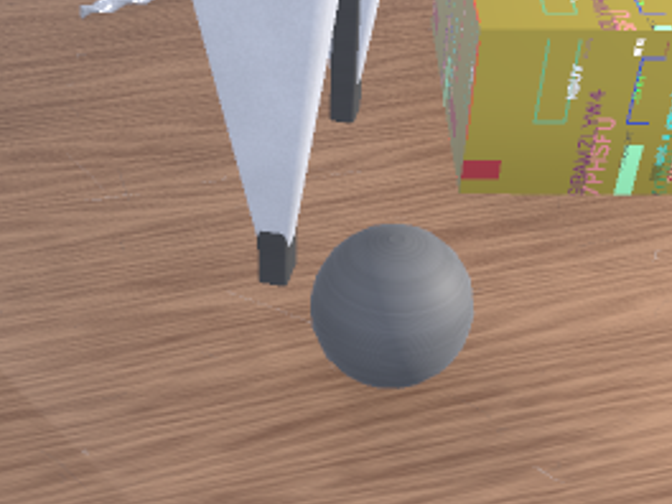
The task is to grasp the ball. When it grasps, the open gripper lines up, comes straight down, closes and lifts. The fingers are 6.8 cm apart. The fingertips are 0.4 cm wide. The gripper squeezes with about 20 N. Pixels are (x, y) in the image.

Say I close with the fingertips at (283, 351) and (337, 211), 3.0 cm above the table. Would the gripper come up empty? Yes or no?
Yes
